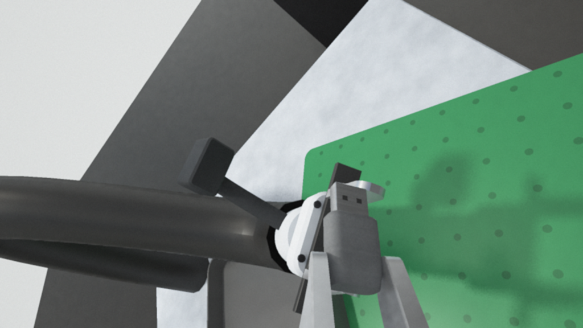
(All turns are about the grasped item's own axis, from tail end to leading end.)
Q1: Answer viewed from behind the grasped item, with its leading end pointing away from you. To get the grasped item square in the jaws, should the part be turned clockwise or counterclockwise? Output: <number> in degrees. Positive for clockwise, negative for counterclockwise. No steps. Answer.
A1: -17.1
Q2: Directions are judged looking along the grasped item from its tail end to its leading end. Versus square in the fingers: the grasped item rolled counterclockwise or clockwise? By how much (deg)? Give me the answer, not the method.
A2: 17.1 degrees clockwise
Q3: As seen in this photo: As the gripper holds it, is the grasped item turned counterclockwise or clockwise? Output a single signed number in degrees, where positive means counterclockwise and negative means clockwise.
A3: -17.1
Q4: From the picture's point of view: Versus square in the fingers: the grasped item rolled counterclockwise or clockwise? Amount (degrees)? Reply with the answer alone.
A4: 17.1 degrees clockwise
